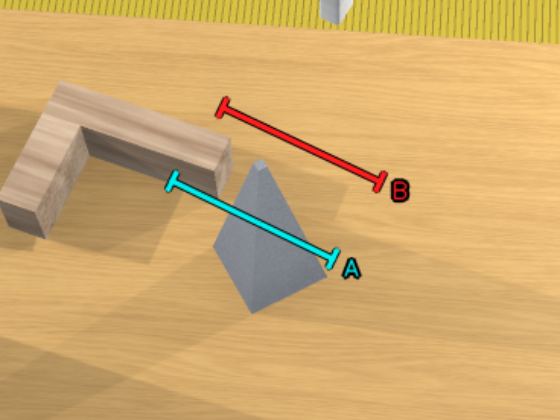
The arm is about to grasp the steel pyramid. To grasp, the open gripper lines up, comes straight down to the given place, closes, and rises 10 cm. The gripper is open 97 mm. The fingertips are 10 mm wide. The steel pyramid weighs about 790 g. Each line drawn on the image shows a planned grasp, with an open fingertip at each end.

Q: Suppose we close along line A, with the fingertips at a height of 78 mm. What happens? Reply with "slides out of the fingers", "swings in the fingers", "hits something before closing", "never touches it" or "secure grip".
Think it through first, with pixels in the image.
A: Open fingertips: (172, 181) and (332, 258)
Way in: clear.
The fingers overlap it by 11 mm from their tips.
They meet a corner or a slope.
That's too steep for friction to hold.
Answer: slides out of the fingers
